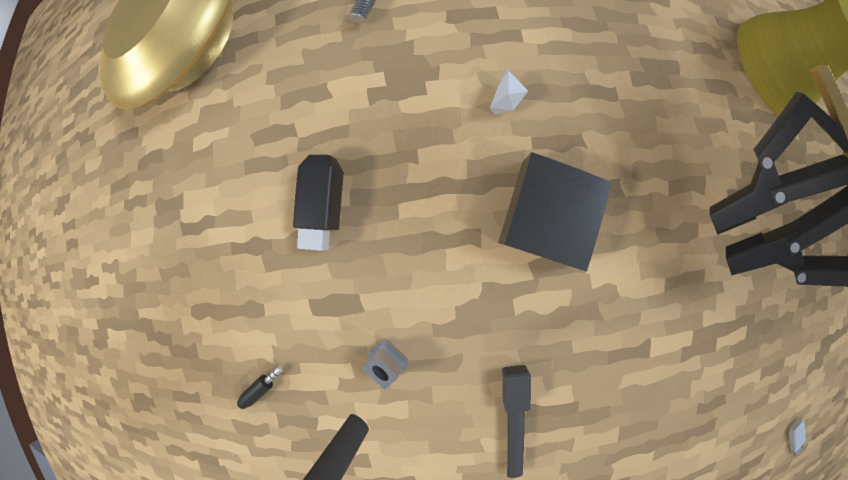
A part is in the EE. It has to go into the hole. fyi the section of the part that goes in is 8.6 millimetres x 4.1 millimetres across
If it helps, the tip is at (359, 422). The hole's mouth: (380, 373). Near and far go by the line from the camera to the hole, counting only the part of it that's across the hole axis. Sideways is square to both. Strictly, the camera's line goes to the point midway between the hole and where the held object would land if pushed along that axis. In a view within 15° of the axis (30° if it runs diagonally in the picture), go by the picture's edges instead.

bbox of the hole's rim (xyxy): [372, 365, 388, 381]
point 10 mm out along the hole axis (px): (375, 382)
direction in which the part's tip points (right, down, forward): [0.12, -0.02, 0.99]
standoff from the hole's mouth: 39 mm
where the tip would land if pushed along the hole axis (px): (382, 378)
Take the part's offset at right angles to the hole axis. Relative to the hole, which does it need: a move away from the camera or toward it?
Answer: toward
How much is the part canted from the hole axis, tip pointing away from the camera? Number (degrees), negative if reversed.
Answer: 1
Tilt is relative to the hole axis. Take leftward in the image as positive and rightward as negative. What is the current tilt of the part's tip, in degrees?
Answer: -2°
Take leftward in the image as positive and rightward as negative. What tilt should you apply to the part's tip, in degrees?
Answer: 2°
